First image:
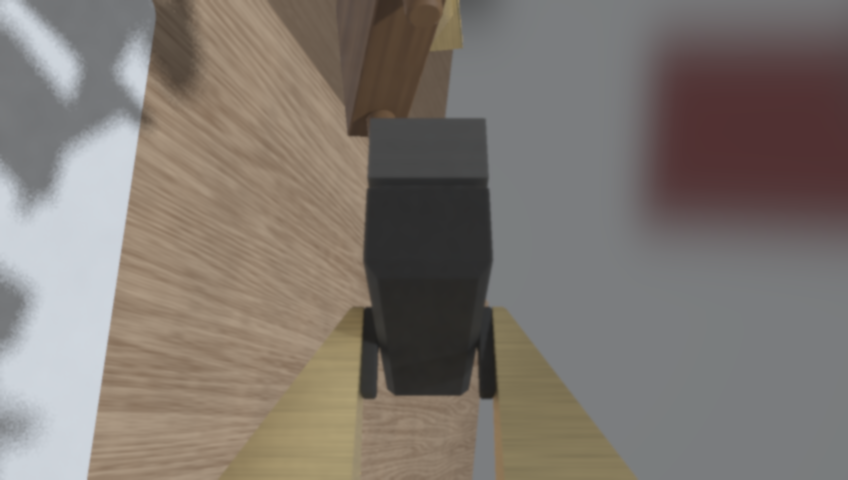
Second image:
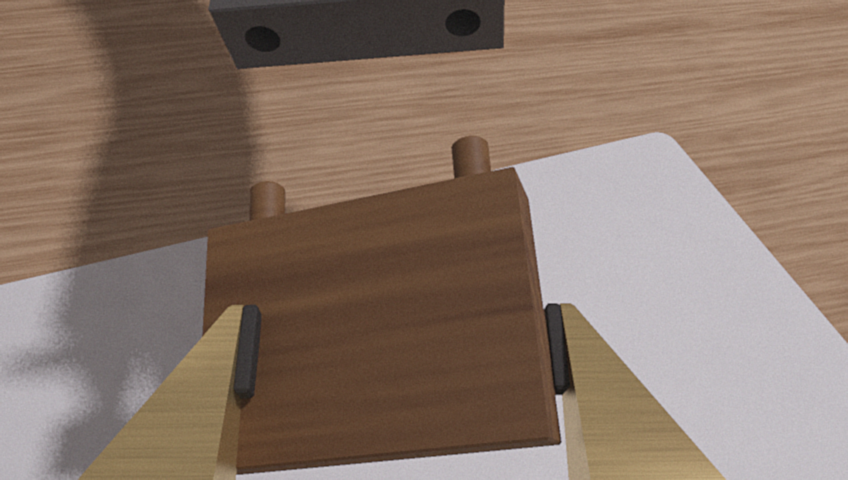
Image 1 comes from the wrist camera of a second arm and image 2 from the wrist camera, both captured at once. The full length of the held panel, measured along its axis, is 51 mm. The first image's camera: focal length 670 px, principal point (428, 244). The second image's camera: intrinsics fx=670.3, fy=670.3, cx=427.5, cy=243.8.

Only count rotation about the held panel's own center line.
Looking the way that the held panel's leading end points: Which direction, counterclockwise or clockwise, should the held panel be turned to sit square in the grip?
clockwise

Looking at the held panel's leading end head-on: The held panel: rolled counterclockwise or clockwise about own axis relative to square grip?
clockwise
